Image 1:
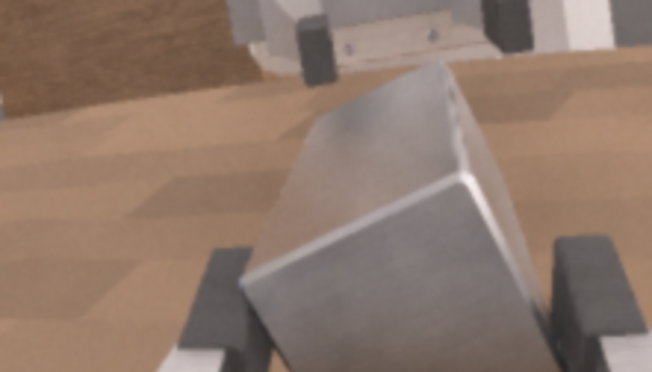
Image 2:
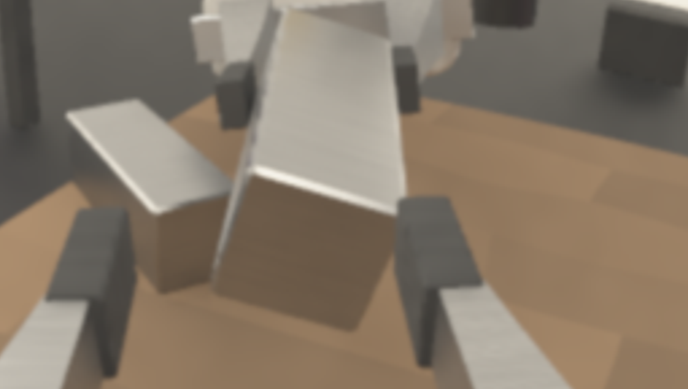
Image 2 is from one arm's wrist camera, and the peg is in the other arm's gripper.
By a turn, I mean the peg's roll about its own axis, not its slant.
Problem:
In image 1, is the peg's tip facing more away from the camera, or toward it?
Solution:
Away

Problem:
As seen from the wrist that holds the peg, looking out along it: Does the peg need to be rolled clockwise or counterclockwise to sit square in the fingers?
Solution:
Clockwise
